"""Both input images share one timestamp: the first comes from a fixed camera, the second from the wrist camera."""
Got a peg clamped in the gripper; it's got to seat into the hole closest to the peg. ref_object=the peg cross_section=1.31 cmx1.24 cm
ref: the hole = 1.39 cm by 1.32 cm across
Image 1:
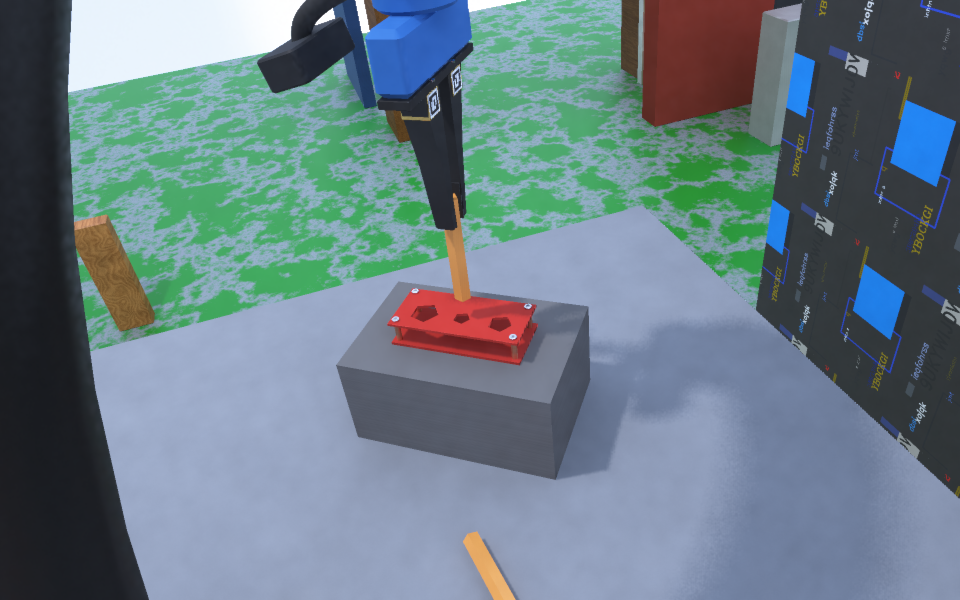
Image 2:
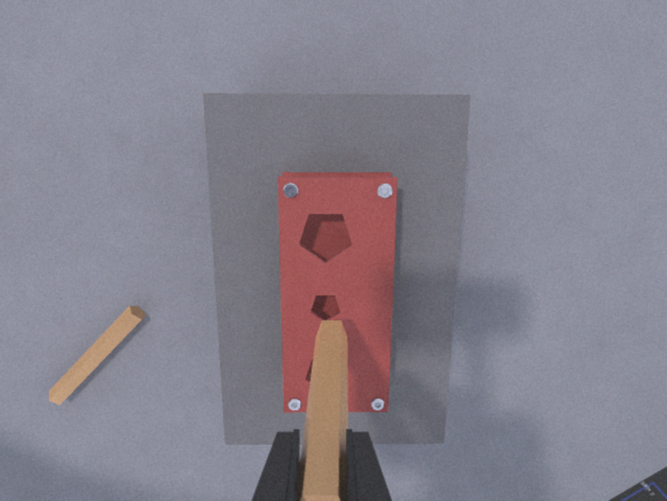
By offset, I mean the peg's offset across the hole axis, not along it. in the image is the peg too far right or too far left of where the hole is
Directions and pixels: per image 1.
too far right
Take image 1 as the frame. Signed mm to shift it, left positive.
3.7 mm
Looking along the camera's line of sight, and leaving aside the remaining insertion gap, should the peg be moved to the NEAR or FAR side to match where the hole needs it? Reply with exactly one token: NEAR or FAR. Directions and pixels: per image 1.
NEAR
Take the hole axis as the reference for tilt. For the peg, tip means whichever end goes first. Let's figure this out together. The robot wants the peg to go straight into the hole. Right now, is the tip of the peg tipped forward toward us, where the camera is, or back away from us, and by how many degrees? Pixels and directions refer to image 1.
Back away from us, 3 degrees.
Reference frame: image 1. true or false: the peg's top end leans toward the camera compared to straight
true
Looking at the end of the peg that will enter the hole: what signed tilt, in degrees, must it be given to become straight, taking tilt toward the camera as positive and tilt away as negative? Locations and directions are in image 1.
3°
